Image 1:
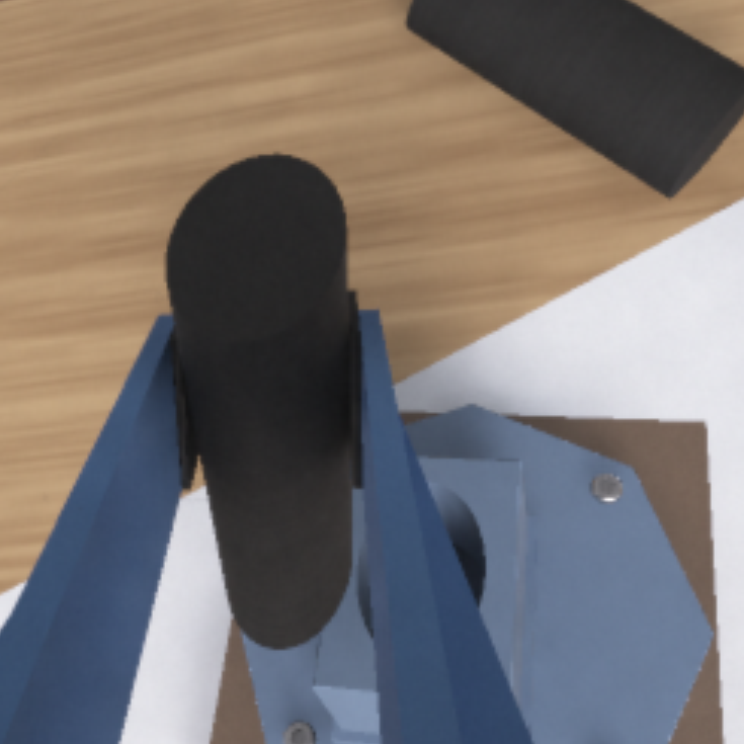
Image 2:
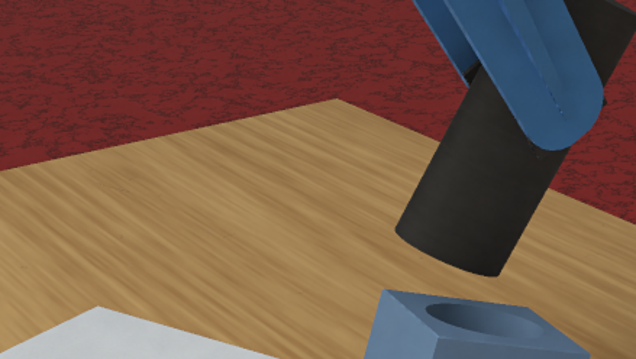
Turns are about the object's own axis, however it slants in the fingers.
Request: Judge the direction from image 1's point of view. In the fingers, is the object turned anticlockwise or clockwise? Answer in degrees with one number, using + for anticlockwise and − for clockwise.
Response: -9
